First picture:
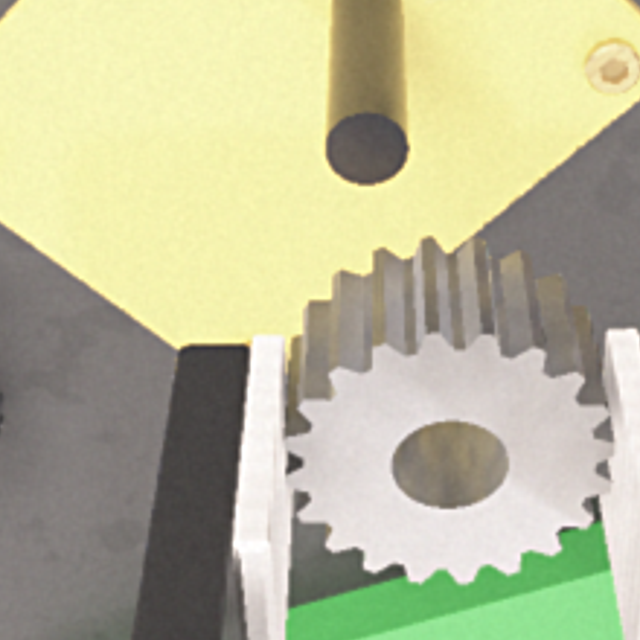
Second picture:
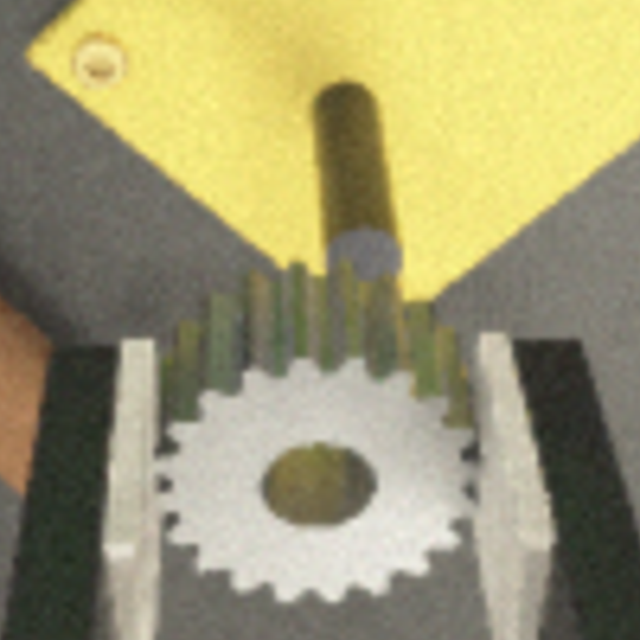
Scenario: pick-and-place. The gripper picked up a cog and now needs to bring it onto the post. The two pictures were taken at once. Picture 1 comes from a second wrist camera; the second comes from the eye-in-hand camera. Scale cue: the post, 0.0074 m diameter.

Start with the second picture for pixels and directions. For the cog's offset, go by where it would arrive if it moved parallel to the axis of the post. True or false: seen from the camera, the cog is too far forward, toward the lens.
True

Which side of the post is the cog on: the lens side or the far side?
the lens side
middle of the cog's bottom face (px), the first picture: [443, 363]
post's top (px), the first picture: [366, 149]
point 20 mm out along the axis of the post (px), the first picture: [366, 286]
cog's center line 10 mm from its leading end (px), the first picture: [449, 452]
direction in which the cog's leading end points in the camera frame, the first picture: [-0.02, -0.56, 0.83]
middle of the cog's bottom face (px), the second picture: [311, 383]
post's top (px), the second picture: [363, 262]
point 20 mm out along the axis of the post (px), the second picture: [380, 406]
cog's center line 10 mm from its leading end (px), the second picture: [317, 474]
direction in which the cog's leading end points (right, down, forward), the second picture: [-0.02, -0.56, 0.83]
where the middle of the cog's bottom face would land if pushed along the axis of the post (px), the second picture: [301, 217]
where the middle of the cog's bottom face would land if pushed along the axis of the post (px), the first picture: [432, 197]

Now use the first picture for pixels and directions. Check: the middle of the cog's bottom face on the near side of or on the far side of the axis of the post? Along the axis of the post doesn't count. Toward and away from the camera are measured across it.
far side

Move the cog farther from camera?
No
